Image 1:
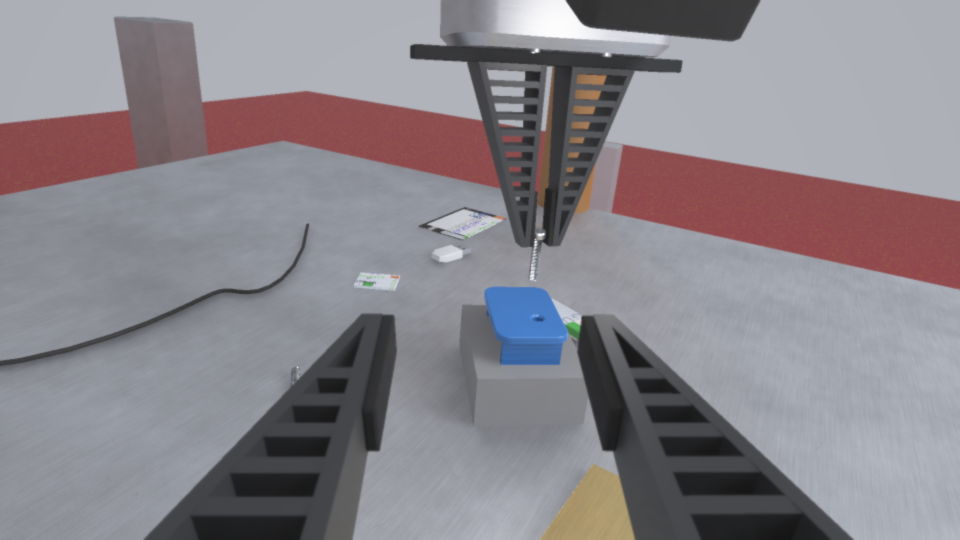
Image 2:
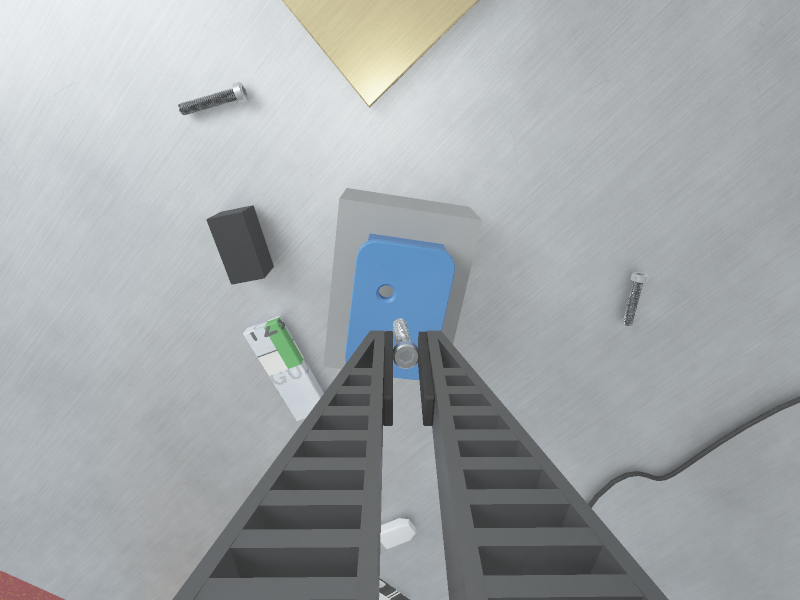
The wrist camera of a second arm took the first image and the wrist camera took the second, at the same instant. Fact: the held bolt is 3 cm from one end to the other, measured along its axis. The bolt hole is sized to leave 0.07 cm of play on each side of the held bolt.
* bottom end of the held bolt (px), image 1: (532, 278)
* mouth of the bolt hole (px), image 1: (537, 318)
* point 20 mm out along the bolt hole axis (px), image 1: (541, 285)
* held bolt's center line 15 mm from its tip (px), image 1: (535, 254)
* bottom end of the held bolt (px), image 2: (399, 324)
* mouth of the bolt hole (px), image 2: (386, 293)
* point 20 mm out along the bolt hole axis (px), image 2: (385, 314)
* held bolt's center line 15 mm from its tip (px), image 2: (402, 339)
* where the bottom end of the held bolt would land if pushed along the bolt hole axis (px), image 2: (398, 298)
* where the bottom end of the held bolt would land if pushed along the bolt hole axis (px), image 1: (527, 316)

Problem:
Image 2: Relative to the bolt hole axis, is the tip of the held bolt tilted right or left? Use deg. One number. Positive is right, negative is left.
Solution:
-3

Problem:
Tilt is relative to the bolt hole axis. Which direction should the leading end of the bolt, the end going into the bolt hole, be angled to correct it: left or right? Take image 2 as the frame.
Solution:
right

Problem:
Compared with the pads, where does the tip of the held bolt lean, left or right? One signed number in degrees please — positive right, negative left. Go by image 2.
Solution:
-3

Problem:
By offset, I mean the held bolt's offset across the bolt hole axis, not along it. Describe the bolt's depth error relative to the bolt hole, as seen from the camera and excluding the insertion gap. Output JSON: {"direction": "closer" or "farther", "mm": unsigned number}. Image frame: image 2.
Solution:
{"direction": "farther", "mm": 2.2}

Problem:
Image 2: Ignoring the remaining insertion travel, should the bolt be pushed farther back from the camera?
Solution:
No.

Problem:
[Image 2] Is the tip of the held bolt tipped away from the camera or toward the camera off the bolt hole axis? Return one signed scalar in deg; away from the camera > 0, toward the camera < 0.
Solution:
+8

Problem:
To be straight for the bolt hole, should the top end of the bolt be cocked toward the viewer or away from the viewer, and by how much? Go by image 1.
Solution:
Away from the viewer, 9°

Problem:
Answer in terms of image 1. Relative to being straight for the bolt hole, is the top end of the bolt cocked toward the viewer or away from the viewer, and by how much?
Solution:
Toward the viewer, 9°
